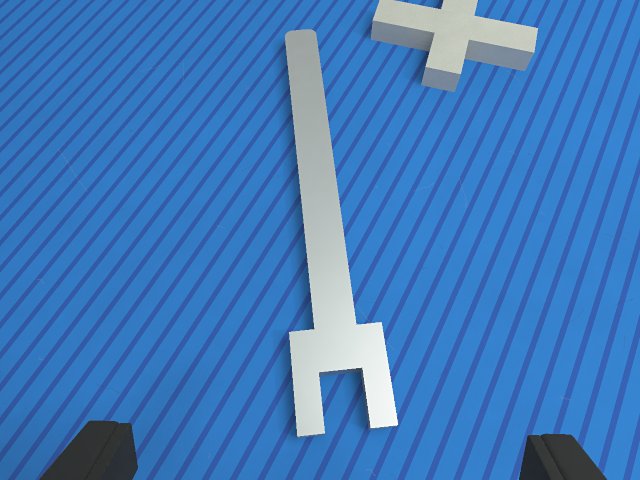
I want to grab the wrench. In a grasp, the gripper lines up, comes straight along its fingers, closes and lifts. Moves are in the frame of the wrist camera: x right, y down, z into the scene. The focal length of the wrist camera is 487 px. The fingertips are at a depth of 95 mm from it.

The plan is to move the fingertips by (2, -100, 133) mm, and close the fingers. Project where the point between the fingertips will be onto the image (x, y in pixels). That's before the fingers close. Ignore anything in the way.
(327, 114)

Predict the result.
The fingers miss it, and close on air.
